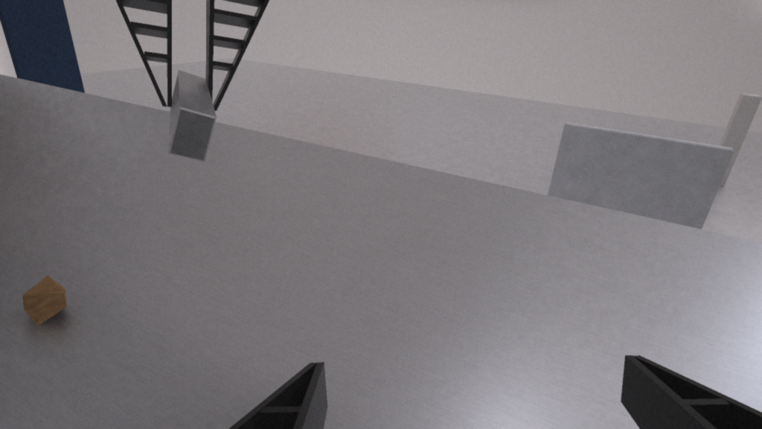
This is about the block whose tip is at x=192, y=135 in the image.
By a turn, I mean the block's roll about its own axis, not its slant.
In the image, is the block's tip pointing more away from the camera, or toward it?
toward
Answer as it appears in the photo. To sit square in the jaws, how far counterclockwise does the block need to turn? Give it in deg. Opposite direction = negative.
11
